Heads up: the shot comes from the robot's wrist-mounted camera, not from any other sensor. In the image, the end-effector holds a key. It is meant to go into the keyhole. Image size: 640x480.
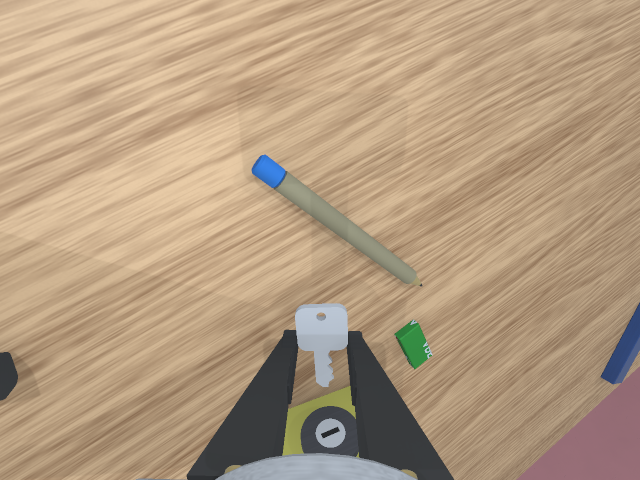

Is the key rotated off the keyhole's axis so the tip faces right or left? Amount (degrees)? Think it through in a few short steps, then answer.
Tip at (325, 385)
30 mm back along its center line: (322, 330)
If it were straight, that would be at (322, 330)
The difference has a component of 0.2 px left
At about 2.35 px/mm, that's 0.2 / 2.35 = 0.1 mm
Its rear end leans asin(0.1 / 30) = 0° that way
Final answer: 0°

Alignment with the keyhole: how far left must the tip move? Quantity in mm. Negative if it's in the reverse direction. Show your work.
Tip at (325, 385), keyhole at (330, 432)
Gap along the axis ≈ 26.5 mm
Pushed straight in, it lands at (328, 427)
Its miss has a component of 2.1 px left
Scale that way ≈ 2.06 px/mm
Offset = 2.1 / 2.06 = 1.0 mm
Final answer: -1.0

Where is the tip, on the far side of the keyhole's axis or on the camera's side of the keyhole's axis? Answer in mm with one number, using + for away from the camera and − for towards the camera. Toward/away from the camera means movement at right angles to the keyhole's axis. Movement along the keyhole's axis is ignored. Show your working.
Tip at (325, 385), keyhole at (330, 432)
Gap along the axis ≈ 26.5 mm
Pushed straight in, it lands at (328, 427)
Its miss has a component of 5.6 px away from the camera
Scale that way ≈ 1.98 px/mm
Offset = 5.6 / 1.98 = 2.8 mm
Final answer: 2.8

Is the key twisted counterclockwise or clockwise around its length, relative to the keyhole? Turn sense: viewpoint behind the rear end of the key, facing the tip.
Clockwise
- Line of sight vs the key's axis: 43°
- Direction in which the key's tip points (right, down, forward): [0.05, 0.94, 0.33]
